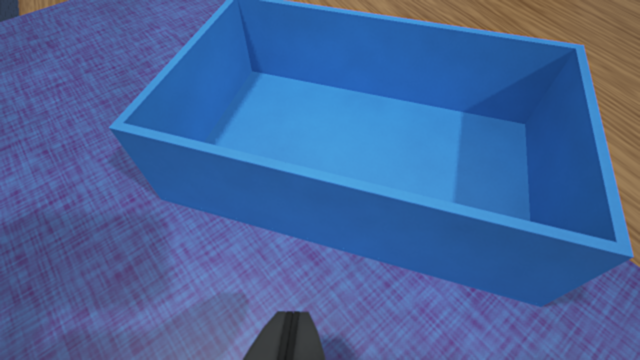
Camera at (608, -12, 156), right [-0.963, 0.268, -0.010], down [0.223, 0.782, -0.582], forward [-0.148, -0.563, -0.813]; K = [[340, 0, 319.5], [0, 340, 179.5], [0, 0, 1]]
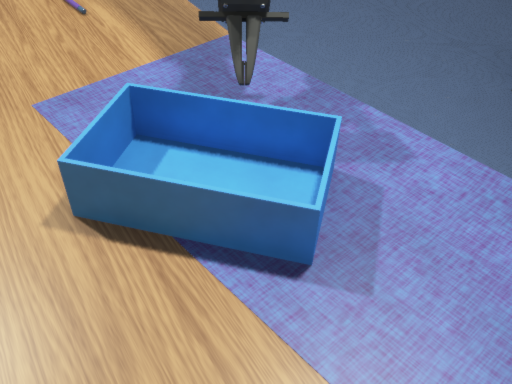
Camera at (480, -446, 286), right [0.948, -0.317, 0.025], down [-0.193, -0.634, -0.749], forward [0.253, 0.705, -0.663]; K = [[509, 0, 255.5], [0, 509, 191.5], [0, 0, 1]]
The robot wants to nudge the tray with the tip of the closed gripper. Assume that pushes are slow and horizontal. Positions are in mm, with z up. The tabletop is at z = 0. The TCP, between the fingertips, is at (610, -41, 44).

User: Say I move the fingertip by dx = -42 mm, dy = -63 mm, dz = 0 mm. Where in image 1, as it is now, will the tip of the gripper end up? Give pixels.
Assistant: (355, 144)

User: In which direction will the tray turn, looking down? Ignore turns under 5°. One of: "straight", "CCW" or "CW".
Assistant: straight

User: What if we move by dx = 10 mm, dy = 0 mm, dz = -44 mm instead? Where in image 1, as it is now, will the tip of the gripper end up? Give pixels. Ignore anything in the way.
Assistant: (277, 351)
